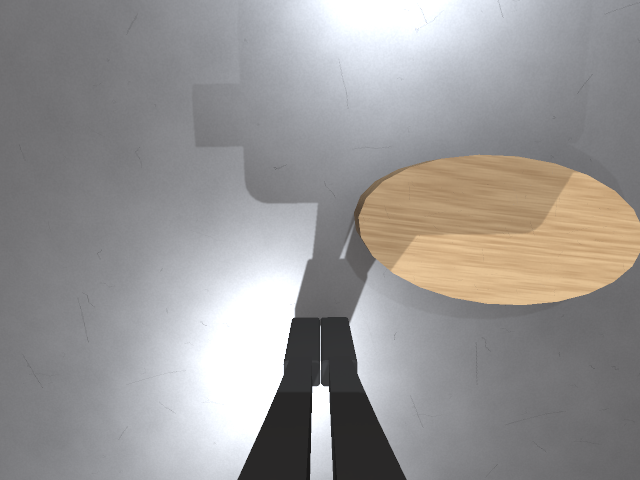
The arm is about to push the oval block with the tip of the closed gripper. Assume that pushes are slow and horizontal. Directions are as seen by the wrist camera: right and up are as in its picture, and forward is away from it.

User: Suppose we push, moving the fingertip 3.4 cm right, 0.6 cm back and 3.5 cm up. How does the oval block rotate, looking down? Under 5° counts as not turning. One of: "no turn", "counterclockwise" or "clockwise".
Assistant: clockwise
